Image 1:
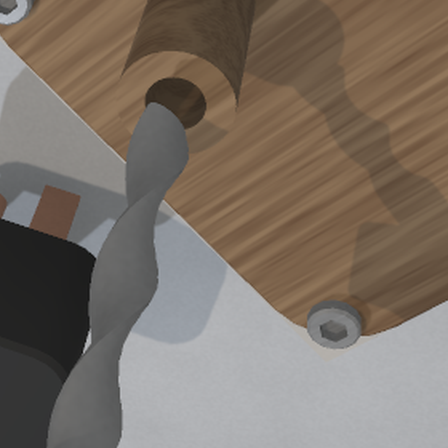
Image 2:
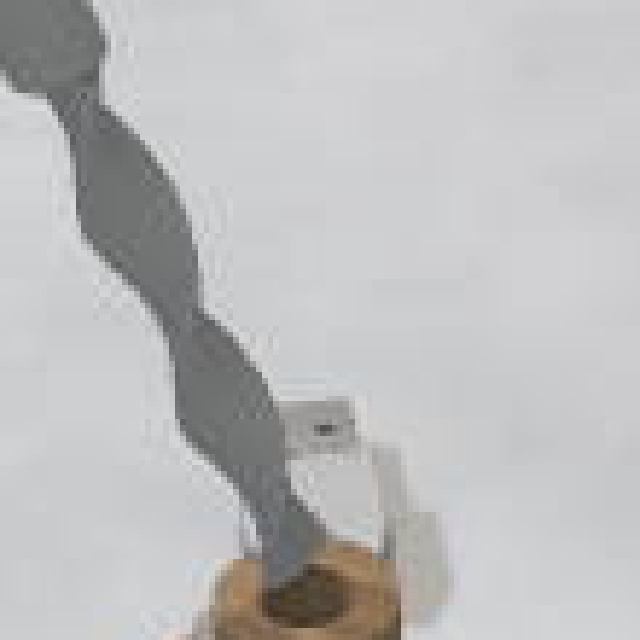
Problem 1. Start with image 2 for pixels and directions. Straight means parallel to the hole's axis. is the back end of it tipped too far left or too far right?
left
